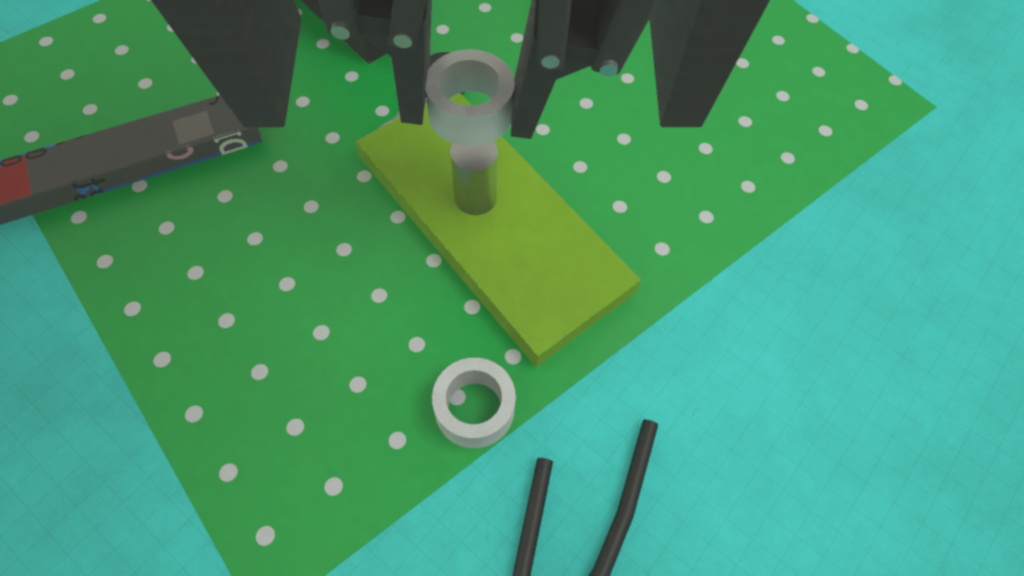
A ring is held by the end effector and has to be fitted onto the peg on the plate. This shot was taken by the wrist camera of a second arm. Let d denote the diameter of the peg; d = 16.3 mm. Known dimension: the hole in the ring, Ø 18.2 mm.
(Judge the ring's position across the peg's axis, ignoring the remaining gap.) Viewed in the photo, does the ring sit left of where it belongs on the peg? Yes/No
Yes
